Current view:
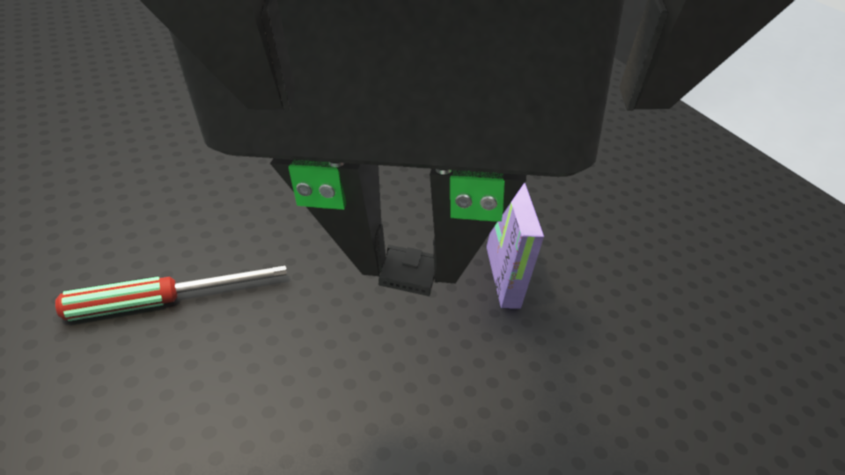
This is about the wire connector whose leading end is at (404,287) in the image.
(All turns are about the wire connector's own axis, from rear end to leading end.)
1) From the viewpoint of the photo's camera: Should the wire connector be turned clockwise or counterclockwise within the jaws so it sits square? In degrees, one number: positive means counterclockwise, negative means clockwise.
9
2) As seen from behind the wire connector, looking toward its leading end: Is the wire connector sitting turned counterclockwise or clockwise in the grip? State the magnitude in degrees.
Counterclockwise, 9°
